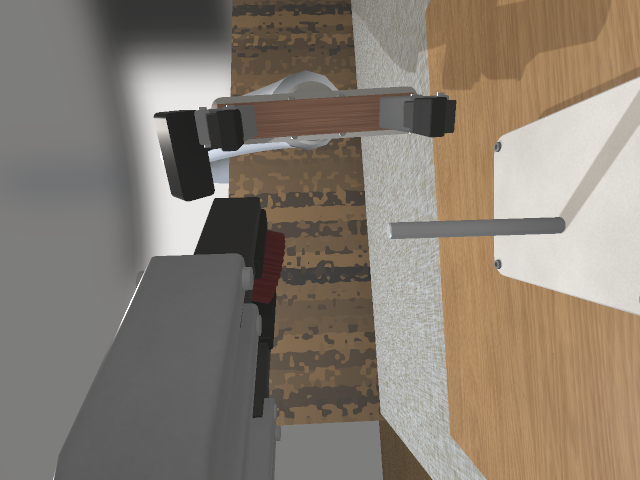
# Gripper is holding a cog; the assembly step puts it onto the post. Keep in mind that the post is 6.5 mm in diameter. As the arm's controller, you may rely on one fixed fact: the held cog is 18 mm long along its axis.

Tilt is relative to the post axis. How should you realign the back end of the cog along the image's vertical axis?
Tilt it down
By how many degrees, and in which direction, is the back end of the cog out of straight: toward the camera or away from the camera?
16°, toward the camera
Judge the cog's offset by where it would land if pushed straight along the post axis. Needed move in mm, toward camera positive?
-9.2 mm
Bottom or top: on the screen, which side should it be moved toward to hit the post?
top
